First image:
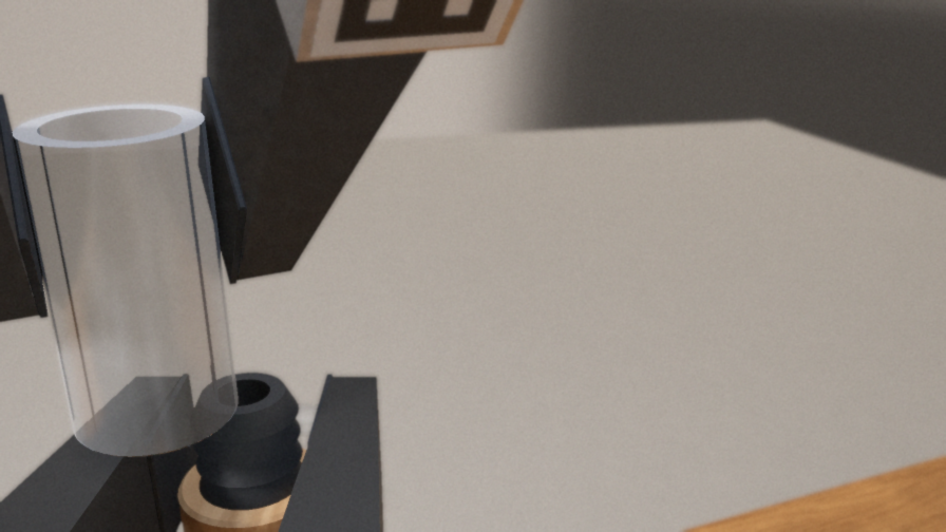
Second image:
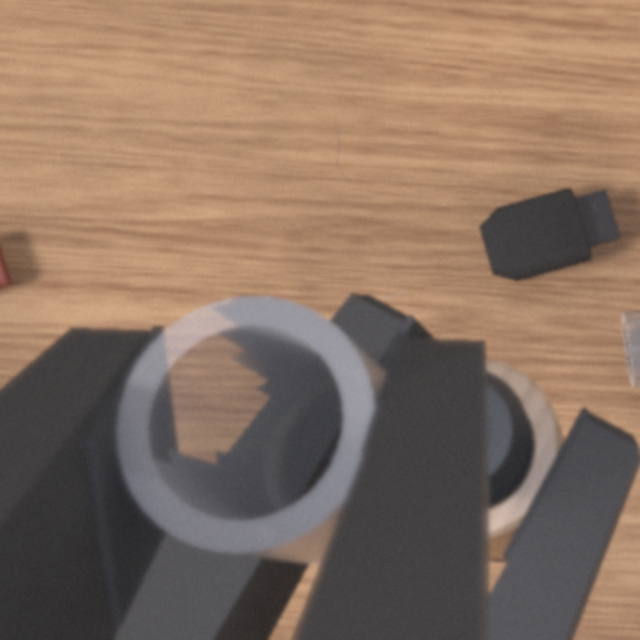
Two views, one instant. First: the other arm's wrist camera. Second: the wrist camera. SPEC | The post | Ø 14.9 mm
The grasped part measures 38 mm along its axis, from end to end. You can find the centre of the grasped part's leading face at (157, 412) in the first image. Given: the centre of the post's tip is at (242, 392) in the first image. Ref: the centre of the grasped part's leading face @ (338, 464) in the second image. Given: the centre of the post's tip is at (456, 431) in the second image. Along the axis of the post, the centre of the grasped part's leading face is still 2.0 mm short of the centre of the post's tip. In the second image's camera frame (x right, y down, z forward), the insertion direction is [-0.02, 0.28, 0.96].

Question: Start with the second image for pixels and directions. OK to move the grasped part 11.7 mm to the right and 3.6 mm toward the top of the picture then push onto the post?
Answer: Yes. It's already straight, so go ahead.
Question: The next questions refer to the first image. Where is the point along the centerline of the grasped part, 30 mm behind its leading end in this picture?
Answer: (122, 189)
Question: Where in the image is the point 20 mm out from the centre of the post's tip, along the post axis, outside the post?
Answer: (228, 257)
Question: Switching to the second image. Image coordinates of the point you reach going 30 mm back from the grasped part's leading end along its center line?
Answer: (269, 432)
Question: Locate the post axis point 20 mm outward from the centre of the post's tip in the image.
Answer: (432, 404)
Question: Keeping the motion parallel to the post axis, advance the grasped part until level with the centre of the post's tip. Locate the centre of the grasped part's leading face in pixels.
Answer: (341, 466)
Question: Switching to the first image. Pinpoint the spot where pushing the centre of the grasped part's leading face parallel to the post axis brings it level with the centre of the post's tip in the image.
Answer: (160, 425)
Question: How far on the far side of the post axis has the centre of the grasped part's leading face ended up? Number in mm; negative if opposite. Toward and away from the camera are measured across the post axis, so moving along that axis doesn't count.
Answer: -5.2
